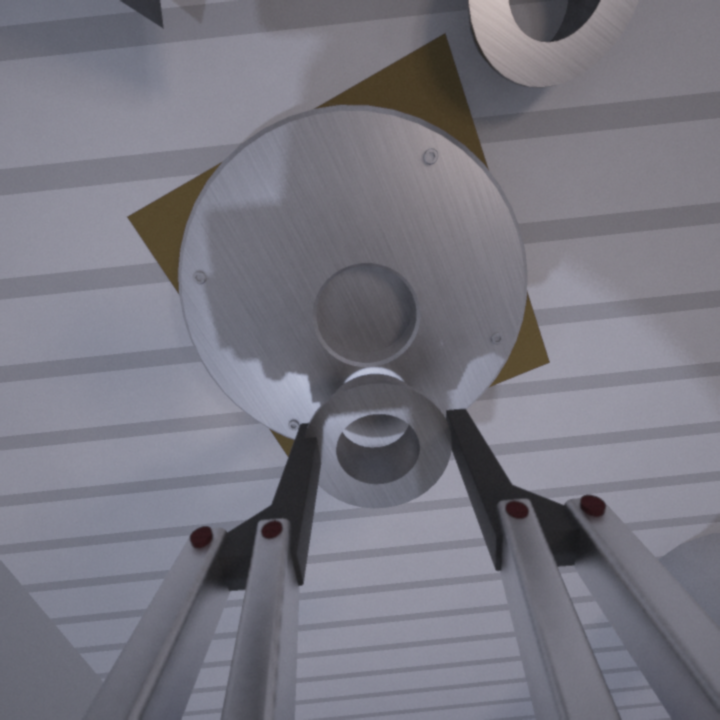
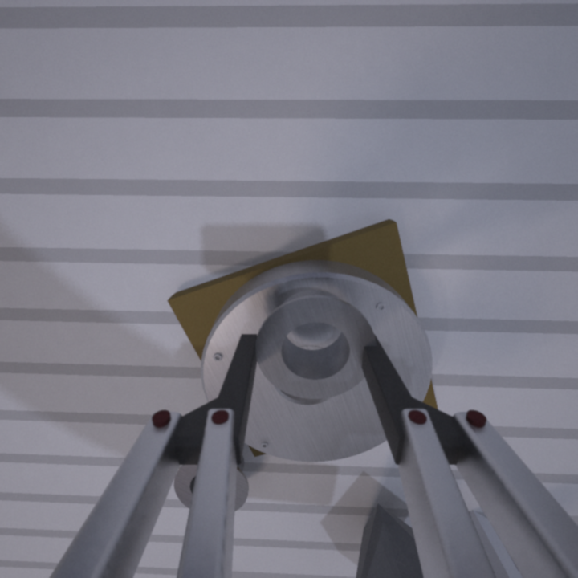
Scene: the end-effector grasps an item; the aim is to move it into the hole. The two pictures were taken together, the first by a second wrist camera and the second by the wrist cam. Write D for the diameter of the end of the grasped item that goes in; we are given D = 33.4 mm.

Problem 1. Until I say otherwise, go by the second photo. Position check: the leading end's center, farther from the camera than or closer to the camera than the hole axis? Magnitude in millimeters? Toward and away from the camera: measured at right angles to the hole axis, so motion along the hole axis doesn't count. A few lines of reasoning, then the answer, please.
The second photo: leading end at x=312, y=325, hole at x=308, y=376
The first photo: leading end at x=374, y=416, hole at x=366, y=317
Let g be the gap along the axis, d the offset away from the second photo's camera, and s the offset to the right in the second photo
s ≈ 4.8 mm
In the second photo it looks -21.2 mm out along the axis: 0.62 g + 0.78 d - 0.02 s = -21.2
In the first photo it looks 34.8 mm out along the axis: 0.29 g - 0.95 d + 0.16 s = 34.8
Solving: g = 8.0 mm, d = -33.4 mm
Answer: 33.4 mm closer
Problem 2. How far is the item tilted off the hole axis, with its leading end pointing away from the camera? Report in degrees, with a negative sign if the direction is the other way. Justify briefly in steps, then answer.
If it were straight, the item would be seen about 30° from end-on
It's seen about 30° from end-on
Its back end leans 30 - 30 = 0°
Answer: 0
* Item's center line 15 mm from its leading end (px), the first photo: x=377, y=440
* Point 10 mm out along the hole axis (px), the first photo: x=367, y=326
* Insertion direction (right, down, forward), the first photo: [0.00, -0.39, 0.92]
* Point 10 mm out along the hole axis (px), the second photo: x=309, y=390
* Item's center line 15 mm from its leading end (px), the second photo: x=314, y=344
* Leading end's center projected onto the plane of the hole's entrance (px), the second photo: x=311, y=316
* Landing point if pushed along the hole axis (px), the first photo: x=373, y=405
